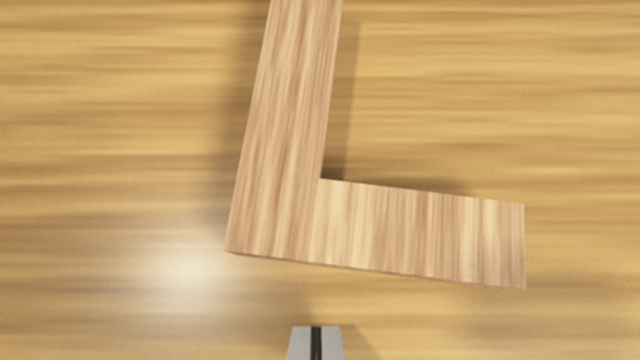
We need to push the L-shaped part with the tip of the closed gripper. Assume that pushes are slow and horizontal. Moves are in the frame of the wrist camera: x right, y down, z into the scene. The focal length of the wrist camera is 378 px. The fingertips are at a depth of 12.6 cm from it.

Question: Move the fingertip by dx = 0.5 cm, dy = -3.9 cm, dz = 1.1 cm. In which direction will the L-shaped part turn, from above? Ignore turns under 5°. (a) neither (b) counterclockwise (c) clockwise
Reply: a
